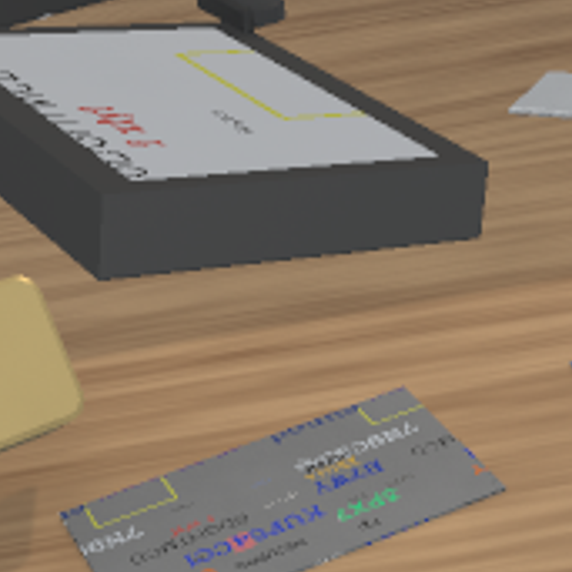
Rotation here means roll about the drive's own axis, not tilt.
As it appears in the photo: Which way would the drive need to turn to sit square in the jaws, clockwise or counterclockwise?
Counterclockwise

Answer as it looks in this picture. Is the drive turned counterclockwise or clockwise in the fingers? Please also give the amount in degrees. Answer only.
Clockwise, 13.4°

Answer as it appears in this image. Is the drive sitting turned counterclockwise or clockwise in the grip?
Clockwise

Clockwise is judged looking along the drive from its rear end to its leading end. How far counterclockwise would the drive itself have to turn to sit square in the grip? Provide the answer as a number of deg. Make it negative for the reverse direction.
-13.4
